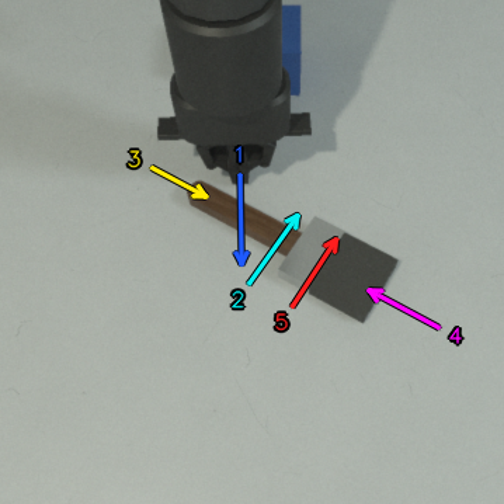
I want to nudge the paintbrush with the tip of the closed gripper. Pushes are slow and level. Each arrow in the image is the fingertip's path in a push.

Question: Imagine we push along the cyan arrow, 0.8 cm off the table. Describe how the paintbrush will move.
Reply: It slides, and turns clockwise by about 30° (seen from above).
